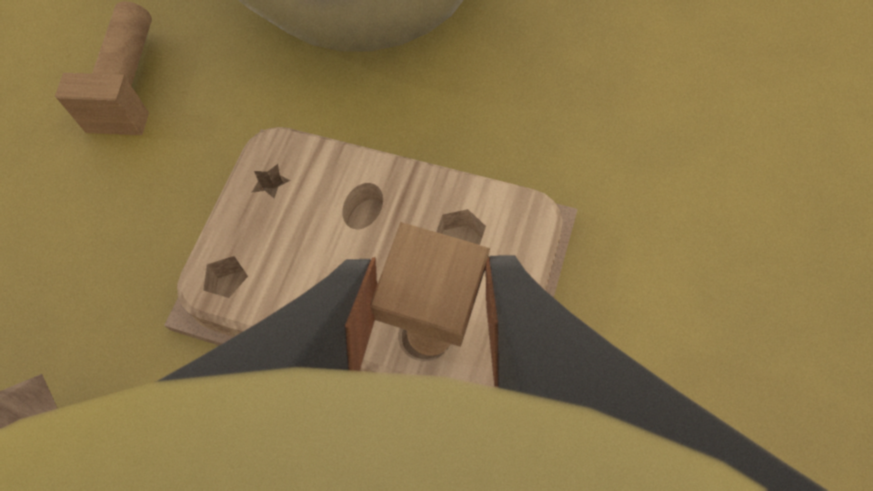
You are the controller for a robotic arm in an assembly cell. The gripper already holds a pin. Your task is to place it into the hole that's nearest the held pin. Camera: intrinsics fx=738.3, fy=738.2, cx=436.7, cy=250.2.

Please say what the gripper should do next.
Tilt the pin's back end 2° to the left and 4° further from the camera, pivoting on its tip. Shift the pin 2 mm to the left and 1 mm further from the camera. Then slide it straight in.

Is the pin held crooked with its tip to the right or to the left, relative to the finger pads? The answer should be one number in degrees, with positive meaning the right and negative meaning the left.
-3
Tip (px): (430, 332)
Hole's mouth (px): (425, 335)
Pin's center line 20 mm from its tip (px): (430, 310)
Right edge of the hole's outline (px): (448, 331)
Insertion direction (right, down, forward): [0.04, 0.42, 0.90]
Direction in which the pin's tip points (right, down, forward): [-0.01, 0.37, 0.93]
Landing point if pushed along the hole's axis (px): (431, 336)
